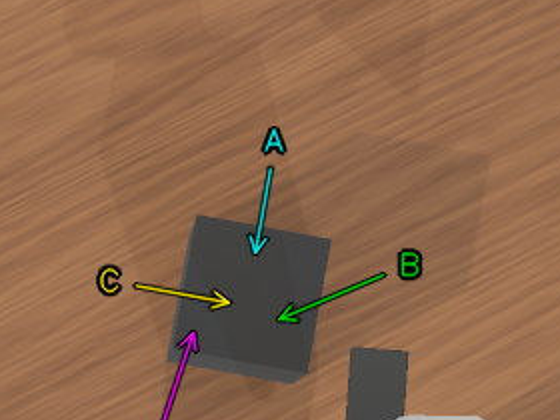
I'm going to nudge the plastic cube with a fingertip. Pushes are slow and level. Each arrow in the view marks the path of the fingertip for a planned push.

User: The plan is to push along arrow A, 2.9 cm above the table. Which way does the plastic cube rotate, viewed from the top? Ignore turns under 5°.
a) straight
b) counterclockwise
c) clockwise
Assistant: a
